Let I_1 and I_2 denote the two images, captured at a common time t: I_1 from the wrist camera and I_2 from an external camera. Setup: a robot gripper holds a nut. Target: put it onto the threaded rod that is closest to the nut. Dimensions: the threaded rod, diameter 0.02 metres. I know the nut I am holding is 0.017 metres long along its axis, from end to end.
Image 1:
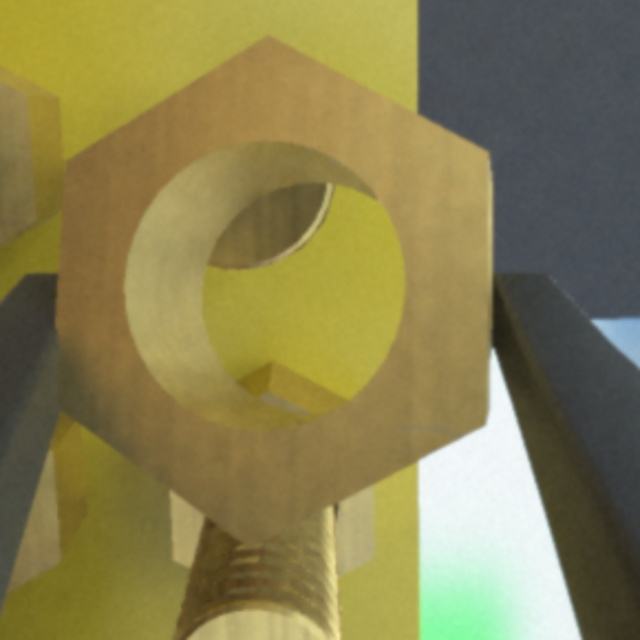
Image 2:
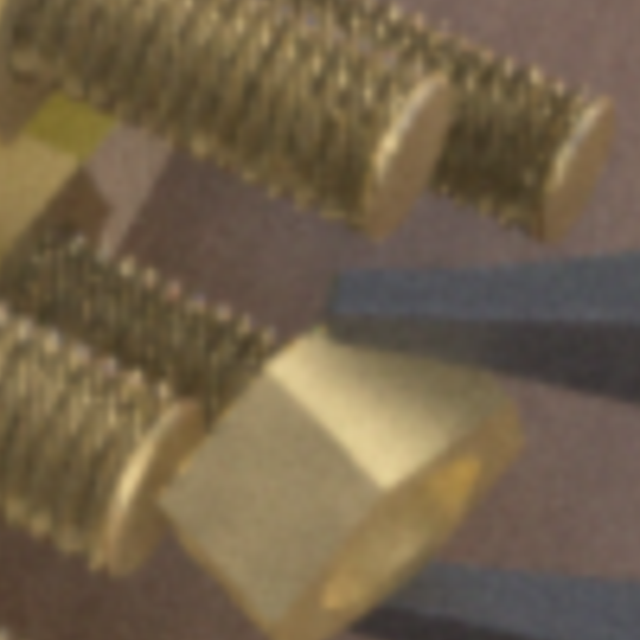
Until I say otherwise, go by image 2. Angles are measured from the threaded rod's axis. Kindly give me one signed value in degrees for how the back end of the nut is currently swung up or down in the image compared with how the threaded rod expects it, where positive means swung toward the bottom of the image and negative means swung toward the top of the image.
+20°
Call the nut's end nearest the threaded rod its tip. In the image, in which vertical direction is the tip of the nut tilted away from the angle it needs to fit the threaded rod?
Up
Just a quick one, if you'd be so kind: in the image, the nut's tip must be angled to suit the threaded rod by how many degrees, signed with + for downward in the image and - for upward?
+20°
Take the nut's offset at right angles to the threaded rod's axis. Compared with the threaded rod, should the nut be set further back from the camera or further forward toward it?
Further forward
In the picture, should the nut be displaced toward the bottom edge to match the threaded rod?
Yes
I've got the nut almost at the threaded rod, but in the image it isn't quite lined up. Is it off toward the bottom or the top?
top
